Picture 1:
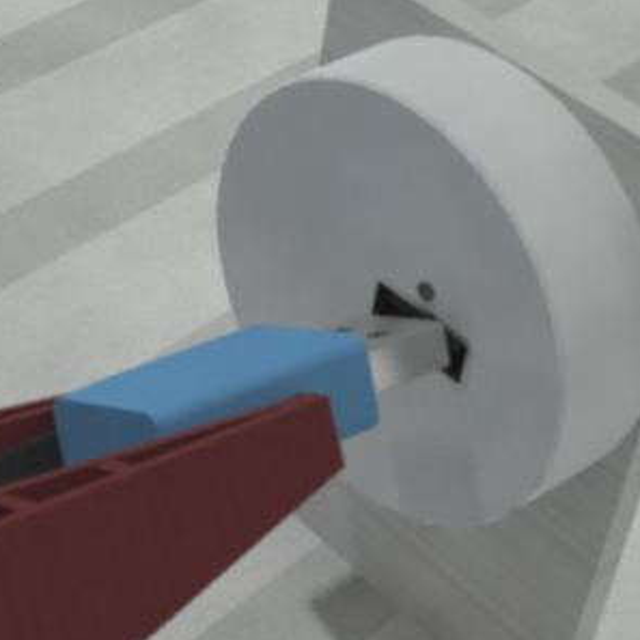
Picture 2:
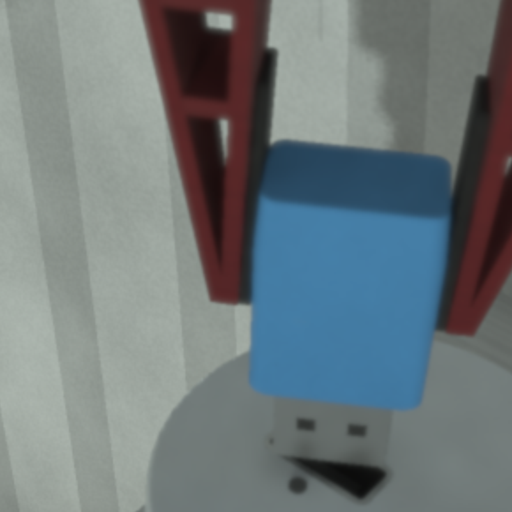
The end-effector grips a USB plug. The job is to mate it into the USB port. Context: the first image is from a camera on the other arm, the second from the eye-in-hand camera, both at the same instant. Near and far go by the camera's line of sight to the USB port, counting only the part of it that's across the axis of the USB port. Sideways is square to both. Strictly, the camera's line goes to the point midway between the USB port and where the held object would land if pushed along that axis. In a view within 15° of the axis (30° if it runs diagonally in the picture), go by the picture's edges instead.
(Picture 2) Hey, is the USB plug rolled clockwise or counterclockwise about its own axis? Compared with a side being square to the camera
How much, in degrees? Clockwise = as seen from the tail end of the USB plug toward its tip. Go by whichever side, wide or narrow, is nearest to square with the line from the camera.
0°
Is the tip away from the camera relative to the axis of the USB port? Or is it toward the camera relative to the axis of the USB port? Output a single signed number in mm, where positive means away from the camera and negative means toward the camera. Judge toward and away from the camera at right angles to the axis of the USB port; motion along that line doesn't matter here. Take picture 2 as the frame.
0
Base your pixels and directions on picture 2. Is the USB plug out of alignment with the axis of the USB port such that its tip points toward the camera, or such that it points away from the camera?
away
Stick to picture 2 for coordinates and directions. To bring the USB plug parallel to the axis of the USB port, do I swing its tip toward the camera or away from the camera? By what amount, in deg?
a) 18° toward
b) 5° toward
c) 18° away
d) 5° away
b
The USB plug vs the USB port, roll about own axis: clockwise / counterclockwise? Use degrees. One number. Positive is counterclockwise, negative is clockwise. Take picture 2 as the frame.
32
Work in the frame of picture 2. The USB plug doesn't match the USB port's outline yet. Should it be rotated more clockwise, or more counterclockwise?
It should be rotated more clockwise.
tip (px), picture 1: (404, 338)
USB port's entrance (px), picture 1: (418, 331)
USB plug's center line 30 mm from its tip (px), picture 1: (170, 429)
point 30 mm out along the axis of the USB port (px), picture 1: (191, 448)
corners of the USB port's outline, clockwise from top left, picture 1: (378, 278), (469, 347), (459, 385), (370, 317)
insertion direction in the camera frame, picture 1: [0.79, -0.31, 0.52]
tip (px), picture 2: (329, 445)
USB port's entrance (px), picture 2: (327, 457)
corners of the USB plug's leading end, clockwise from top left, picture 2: (276, 422), (386, 434), (384, 468), (271, 455)
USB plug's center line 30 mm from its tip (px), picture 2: (351, 237)
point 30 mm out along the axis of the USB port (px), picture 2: (355, 235)
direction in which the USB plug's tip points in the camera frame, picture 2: [-0.06, 0.77, 0.63]
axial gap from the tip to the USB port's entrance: 2 mm
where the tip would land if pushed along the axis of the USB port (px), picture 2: (328, 457)
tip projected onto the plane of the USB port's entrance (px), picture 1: (418, 331)
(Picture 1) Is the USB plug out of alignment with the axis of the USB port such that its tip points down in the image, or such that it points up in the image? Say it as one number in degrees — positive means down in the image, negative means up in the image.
5
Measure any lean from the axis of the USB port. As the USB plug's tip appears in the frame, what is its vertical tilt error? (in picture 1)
Tip tilted down
